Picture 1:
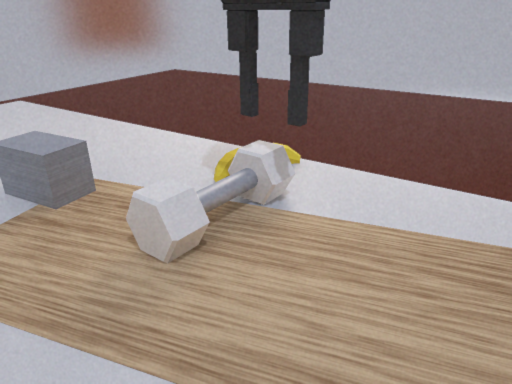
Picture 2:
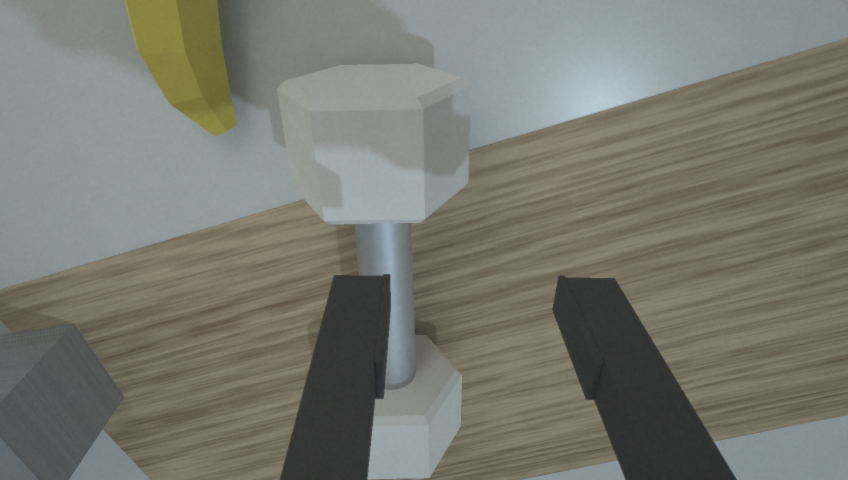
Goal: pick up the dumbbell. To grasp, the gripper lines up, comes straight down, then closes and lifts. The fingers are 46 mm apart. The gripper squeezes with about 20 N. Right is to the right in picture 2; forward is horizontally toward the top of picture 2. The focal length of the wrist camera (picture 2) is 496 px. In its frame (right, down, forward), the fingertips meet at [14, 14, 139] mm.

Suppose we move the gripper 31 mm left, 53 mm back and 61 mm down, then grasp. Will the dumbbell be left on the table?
Yes

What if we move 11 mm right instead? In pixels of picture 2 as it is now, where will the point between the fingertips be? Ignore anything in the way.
[512, 291]

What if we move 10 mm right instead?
[508, 291]

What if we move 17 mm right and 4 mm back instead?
[532, 304]

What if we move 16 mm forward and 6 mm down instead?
[473, 229]

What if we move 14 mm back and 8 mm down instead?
[468, 314]

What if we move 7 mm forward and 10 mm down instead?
[470, 251]

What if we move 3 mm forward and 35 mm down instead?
[463, 224]

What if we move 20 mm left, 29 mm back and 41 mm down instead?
[405, 291]
